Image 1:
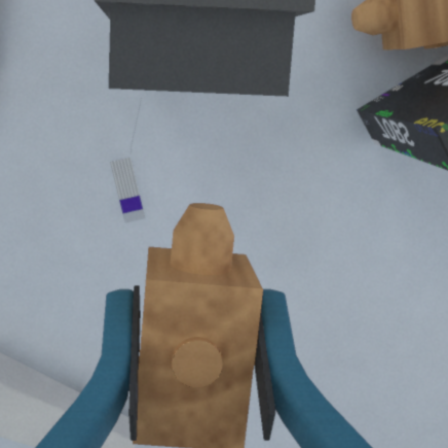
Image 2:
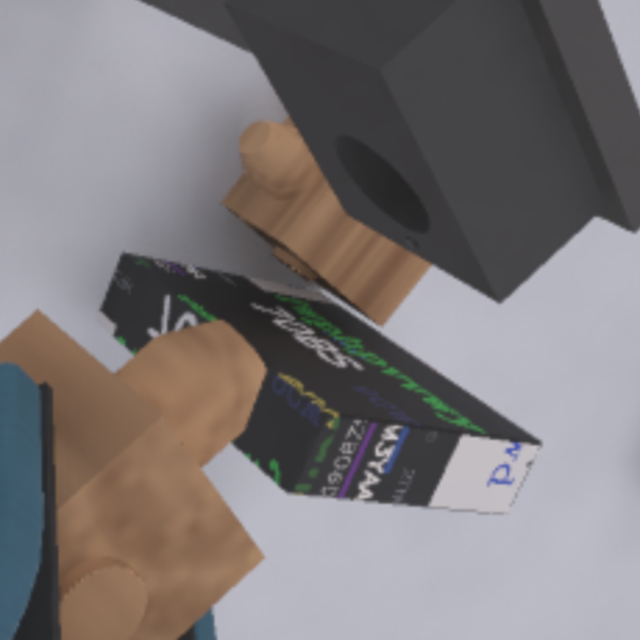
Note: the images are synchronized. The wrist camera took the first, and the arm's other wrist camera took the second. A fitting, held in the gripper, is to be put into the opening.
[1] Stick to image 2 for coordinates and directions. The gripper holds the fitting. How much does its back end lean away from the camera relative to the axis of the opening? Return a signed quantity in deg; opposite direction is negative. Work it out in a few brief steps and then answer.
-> If it were straight, the fitting would be seen about 82° from end-on
It's seen about 79° from end-on
Its back end leans 82 - 79 = 3° closer to the camera, so its leading end points farther from the camera
So: -3
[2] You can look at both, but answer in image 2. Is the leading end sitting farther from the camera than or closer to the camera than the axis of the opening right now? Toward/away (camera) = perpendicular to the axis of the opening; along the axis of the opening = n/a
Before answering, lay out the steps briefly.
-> Image 2: leading end at (241, 345), opening at (381, 184)
Image 1: leading end at (206, 206), opening at (216, 90)
Let g be the gap along the axis, d the offset away from image 2's camera, and s the offset downward in image 2
s ≈ 2.8 mm
In image 2 it looks 22.3 mm out along the axis: 0.96 g + 0.29 d = 22.3
In image 1 it looks -0.5 mm across the axis (right is positive): 0.6 d + 0.8 s = -0.5
Solving: g = 24.6 mm, d = -4.6 mm
So: Closer
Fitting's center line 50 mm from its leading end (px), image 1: (185, 415)
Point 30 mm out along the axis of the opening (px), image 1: (207, 223)
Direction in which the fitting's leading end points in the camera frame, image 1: [0.08, -0.98, -0.19]
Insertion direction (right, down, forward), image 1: [0.04, -0.97, -0.22]
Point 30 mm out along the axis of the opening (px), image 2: (184, 362)
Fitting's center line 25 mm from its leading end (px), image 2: (68, 500)
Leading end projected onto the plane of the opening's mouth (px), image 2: (408, 193)
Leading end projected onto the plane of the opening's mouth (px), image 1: (213, 91)
